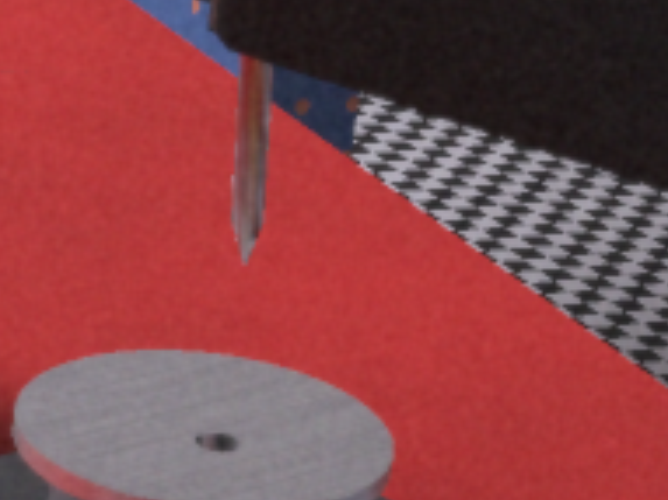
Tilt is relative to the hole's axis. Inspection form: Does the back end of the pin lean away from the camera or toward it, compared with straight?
The back end leans 10.5° toward the camera.
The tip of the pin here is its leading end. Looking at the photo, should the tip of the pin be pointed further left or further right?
It should be pointed further left.
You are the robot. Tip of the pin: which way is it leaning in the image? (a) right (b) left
a
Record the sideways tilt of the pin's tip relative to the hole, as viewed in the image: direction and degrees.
Right, 3.3°
